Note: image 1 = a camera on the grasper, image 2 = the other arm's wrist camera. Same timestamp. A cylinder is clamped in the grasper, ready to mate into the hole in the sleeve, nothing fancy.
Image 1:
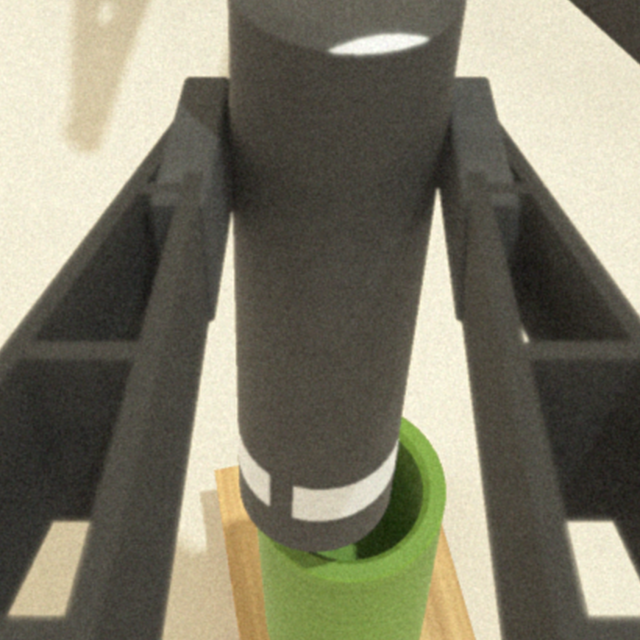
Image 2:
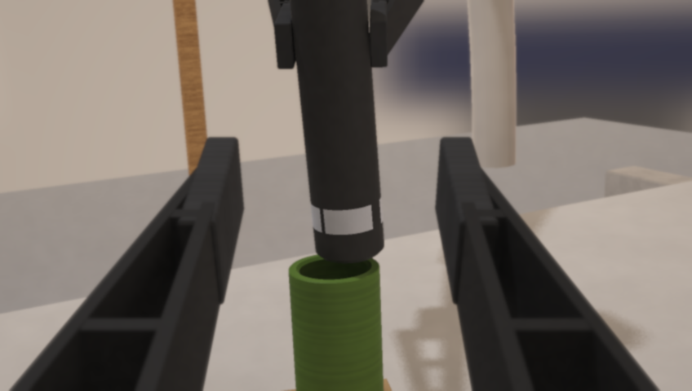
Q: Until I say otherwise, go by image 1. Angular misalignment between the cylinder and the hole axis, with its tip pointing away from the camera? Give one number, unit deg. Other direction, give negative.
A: -4

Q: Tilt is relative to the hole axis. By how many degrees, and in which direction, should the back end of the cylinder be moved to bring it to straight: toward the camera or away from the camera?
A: 4°, toward the camera
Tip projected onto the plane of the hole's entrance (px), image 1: (314, 498)
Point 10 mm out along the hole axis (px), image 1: (351, 462)
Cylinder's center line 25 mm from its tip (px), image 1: (319, 414)

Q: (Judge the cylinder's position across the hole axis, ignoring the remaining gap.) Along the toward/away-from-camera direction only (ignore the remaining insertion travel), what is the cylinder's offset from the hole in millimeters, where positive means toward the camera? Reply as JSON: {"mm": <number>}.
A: {"mm": 3.1}

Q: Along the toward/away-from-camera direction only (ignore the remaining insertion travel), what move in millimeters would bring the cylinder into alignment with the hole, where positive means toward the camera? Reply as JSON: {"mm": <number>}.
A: {"mm": -3.1}
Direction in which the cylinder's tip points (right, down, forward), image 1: [-0.05, 0.73, 0.68]
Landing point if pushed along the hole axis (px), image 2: (350, 263)
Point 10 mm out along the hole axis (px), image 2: (332, 244)
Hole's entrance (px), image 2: (333, 266)

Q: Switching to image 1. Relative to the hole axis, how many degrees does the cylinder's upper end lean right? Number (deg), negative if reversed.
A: +2
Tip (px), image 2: (350, 251)
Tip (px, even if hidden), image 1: (314, 485)
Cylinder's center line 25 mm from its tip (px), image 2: (345, 196)

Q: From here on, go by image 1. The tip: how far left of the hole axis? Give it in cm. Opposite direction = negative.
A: +0.71

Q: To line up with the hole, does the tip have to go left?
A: No
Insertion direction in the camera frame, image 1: [-0.02, 0.68, 0.74]
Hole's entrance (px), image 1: (350, 485)
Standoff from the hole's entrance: 0.58 cm

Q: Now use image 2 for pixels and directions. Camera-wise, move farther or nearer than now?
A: Nearer
